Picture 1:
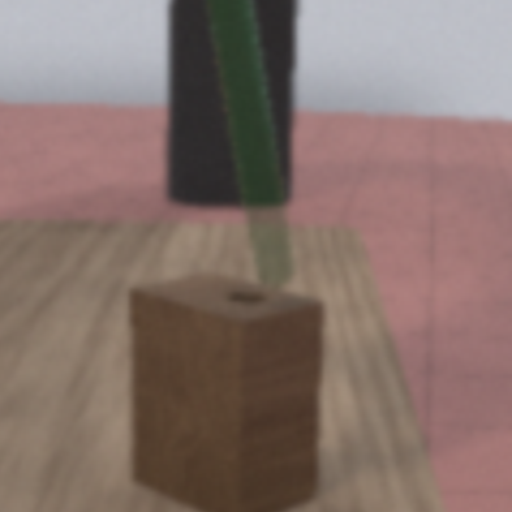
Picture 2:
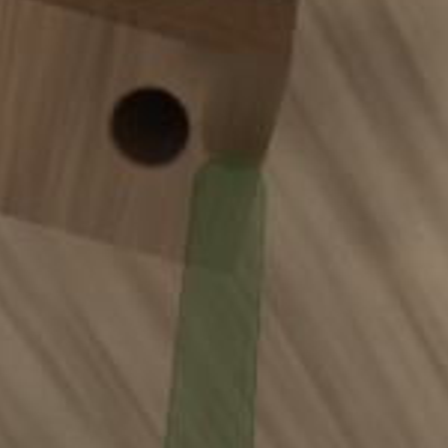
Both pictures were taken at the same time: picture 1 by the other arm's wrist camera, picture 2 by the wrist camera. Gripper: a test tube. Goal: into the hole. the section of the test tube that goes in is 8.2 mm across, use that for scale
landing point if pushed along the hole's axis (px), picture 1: [277, 306]
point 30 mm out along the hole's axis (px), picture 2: [113, 210]
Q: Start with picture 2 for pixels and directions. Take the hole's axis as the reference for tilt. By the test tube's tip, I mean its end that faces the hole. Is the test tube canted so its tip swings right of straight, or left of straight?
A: Left
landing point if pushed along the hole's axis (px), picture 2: [233, 158]
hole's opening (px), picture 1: [247, 297]
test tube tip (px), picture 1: [278, 284]
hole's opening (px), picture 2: [149, 128]
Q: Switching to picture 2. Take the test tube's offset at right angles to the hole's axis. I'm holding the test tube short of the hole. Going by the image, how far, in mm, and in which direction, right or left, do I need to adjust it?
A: 10.1 mm, left
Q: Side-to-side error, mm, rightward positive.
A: 10.1 mm
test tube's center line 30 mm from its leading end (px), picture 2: [215, 362]
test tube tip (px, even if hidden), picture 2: [230, 170]
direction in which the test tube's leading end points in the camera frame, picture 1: [0.16, 0.85, 0.51]
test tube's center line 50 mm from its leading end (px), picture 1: [240, 66]
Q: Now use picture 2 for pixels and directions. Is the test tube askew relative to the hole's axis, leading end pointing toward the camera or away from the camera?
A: toward
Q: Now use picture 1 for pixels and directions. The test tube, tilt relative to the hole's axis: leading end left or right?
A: right
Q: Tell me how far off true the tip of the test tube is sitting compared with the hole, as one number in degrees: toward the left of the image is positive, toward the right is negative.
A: -10°
